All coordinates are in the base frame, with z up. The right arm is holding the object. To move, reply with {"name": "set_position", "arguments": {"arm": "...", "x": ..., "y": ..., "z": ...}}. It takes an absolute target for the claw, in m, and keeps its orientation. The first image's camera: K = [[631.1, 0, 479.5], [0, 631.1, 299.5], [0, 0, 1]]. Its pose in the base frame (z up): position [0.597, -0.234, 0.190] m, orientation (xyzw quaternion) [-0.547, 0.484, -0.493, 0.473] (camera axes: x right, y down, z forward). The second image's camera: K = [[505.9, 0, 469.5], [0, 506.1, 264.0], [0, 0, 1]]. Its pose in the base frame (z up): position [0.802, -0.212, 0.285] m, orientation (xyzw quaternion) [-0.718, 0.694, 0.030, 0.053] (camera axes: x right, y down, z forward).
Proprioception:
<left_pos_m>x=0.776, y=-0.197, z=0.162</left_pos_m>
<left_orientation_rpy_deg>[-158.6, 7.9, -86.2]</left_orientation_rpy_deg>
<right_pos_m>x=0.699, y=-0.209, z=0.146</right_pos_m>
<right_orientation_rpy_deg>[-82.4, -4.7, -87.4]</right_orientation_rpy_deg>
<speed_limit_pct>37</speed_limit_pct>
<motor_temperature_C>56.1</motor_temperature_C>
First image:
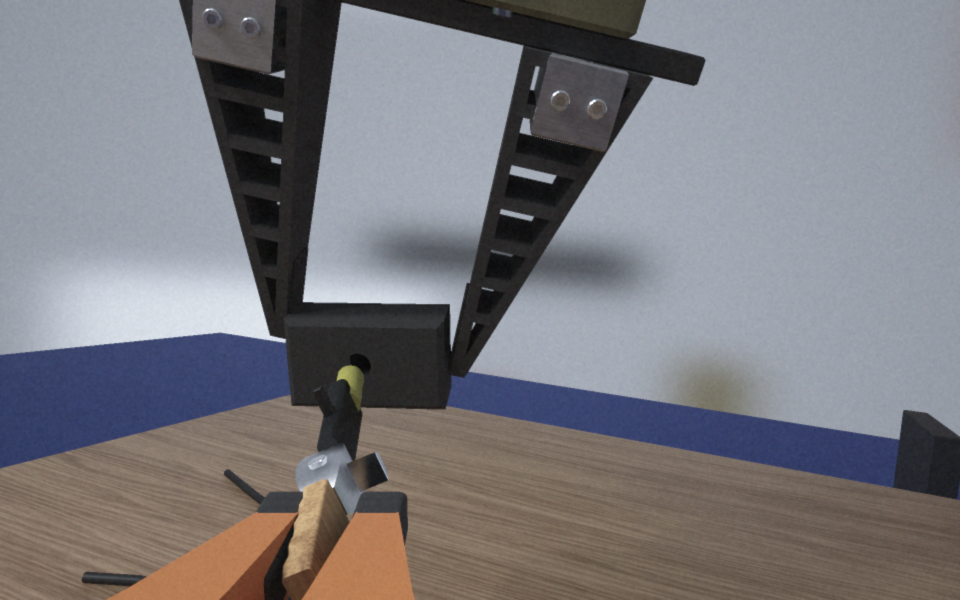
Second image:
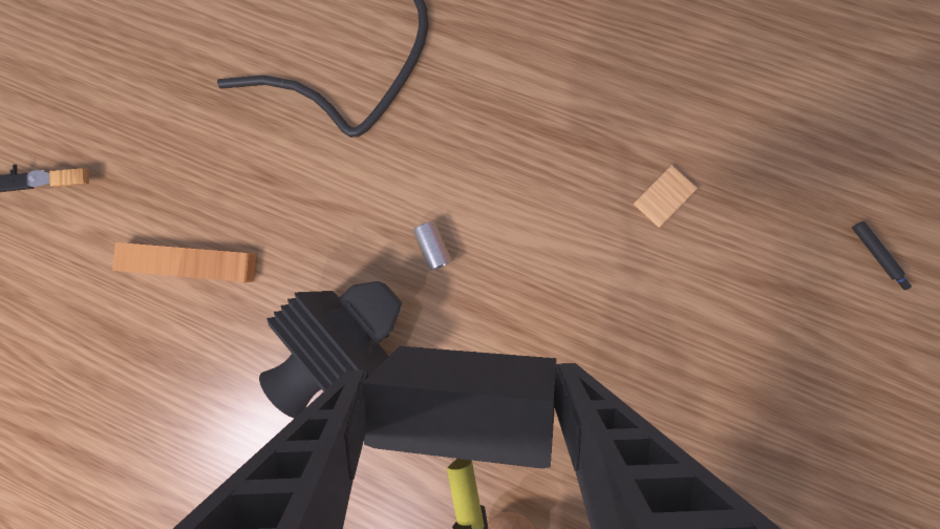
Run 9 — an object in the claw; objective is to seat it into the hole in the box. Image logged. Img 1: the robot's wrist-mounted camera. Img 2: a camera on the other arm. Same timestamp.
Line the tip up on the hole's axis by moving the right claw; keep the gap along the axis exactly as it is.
{"name": "set_position", "arguments": {"arm": "right", "x": 0.699, "y": -0.209, "z": 0.146}}
